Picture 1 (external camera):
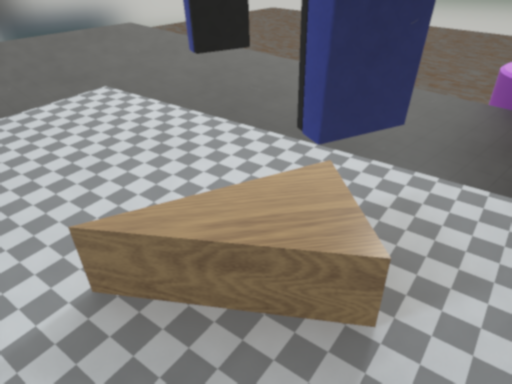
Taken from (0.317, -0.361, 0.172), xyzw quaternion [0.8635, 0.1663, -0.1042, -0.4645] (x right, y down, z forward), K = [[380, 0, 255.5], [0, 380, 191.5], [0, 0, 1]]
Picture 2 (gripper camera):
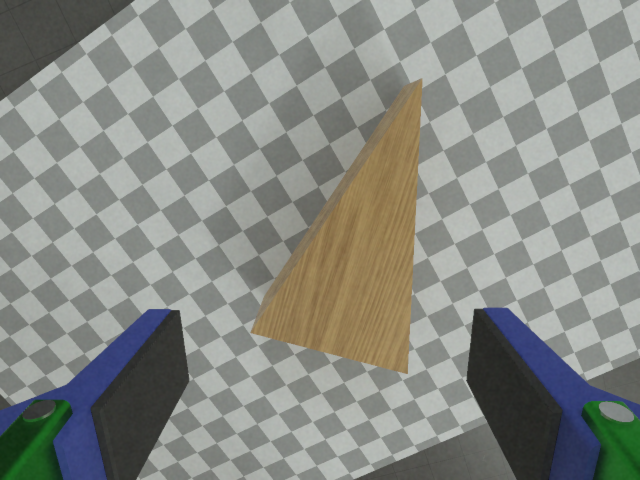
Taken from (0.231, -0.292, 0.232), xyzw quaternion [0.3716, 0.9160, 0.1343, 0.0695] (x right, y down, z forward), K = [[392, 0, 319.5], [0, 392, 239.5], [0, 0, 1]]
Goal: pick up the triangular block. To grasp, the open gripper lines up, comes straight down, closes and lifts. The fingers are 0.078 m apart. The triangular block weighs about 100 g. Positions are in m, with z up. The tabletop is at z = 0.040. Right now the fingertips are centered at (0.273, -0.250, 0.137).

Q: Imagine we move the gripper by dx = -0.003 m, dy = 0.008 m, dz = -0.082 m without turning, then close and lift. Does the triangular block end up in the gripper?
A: Yes.
